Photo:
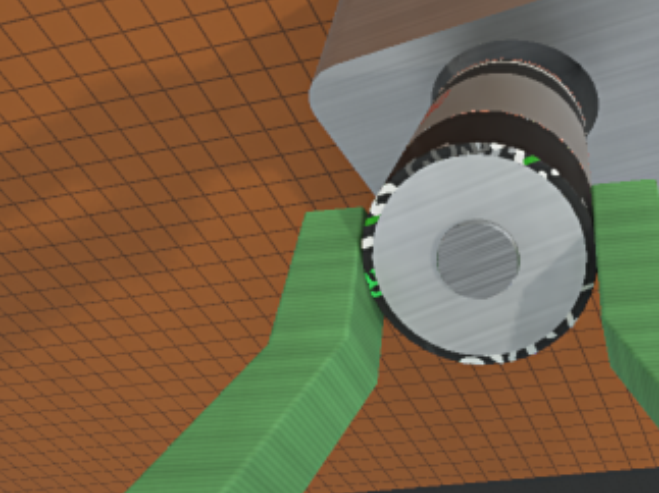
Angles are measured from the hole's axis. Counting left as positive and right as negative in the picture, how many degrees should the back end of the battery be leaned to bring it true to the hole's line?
-2°
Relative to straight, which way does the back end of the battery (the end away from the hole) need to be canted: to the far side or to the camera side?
Far side
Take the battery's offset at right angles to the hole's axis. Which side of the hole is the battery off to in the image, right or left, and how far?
Left, 1.5 mm
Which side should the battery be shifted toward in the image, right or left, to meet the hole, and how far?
Right, 1.5 mm
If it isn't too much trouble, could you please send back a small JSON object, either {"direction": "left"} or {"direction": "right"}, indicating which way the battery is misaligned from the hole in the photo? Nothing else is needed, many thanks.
{"direction": "left"}
